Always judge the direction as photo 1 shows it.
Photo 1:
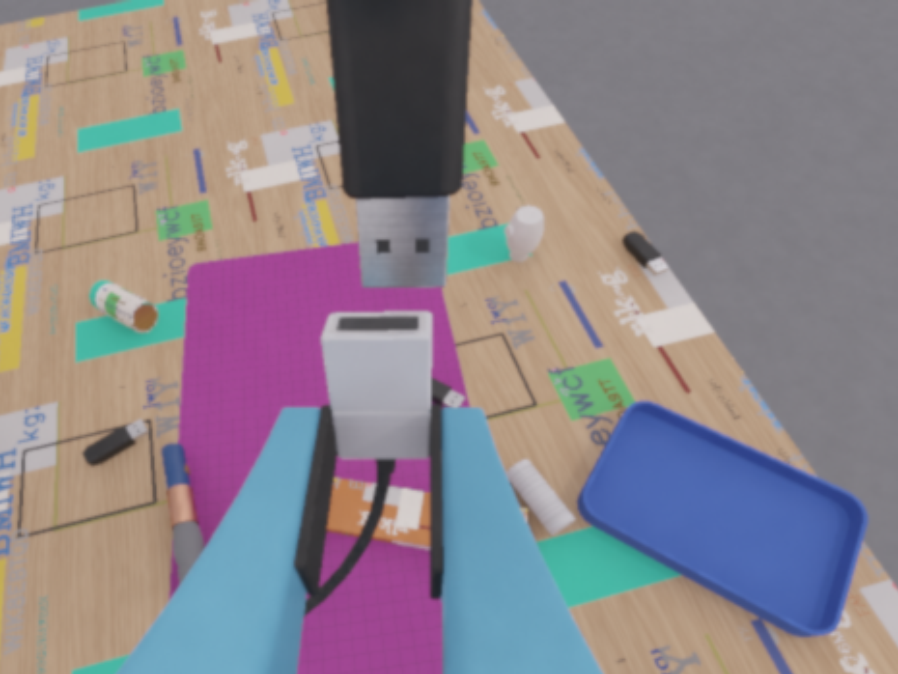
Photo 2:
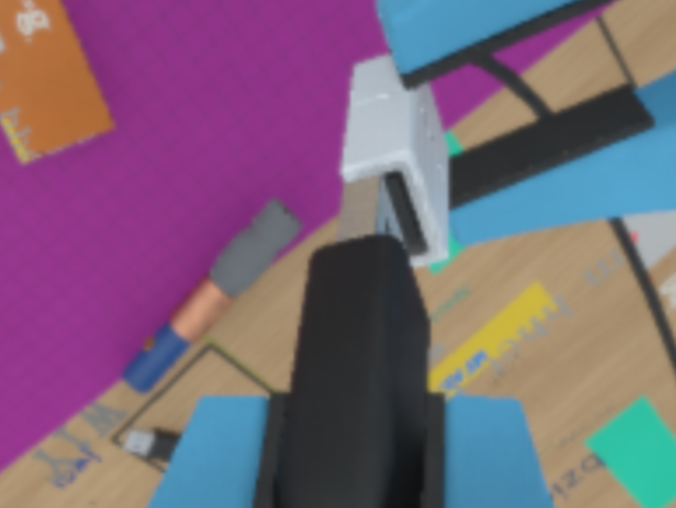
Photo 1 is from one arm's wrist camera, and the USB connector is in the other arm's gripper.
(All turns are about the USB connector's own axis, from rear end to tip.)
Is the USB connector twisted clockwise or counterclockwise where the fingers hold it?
Counterclockwise

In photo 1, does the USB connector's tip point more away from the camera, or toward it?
Away
